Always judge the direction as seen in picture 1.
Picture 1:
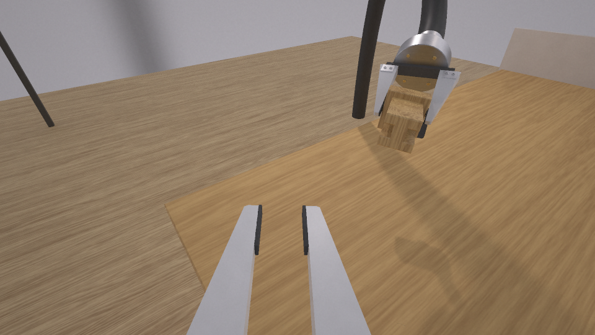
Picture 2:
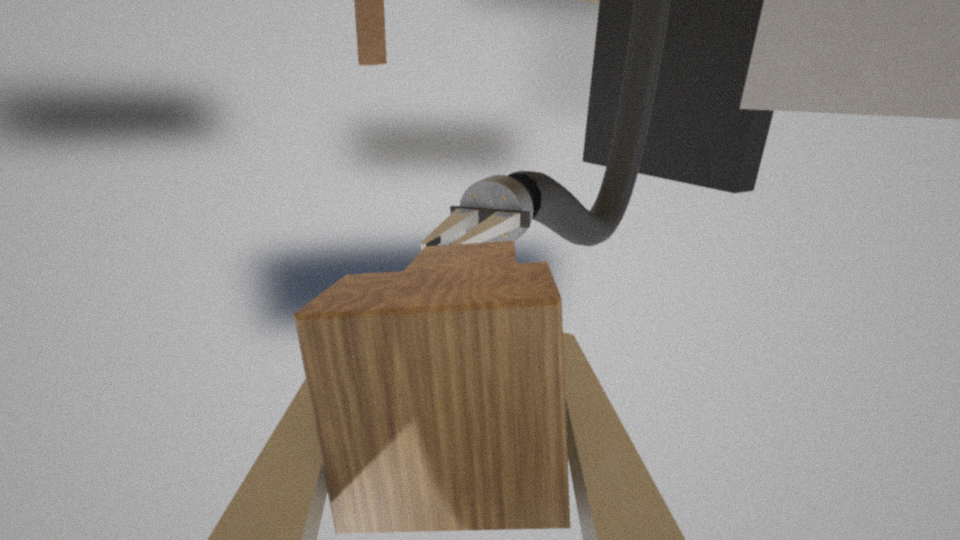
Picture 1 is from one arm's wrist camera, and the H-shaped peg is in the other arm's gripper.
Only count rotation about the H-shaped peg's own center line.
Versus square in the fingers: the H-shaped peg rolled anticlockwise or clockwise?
clockwise
